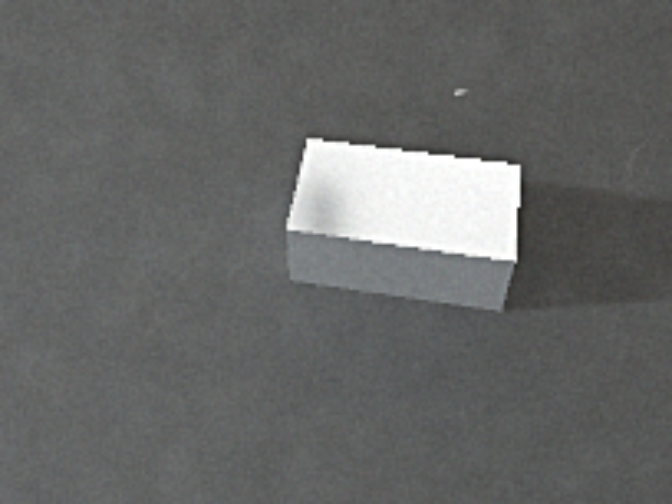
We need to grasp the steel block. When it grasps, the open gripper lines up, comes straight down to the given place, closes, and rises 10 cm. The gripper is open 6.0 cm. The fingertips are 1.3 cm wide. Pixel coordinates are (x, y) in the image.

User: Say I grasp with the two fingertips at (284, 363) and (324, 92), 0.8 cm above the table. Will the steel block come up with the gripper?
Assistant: Yes
